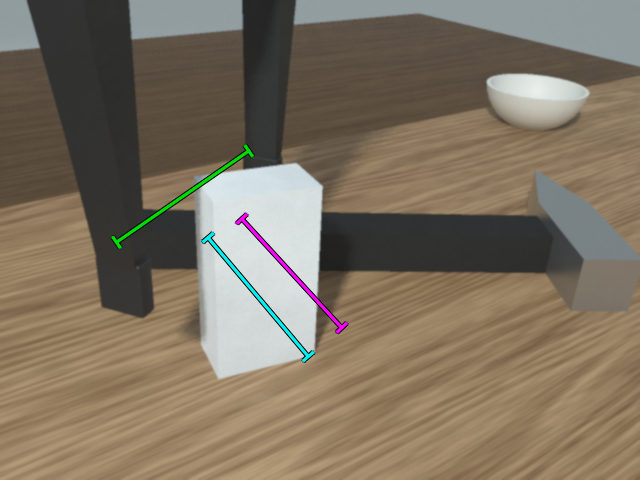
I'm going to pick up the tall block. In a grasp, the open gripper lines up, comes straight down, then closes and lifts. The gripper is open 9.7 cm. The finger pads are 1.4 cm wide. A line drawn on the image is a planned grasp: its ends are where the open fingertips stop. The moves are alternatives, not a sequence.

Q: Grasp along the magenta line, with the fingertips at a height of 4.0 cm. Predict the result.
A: It's held firmly, and lifts cleanly.

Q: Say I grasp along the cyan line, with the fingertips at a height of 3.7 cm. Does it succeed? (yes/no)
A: yes

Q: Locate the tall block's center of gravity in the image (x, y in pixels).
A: (257, 271)
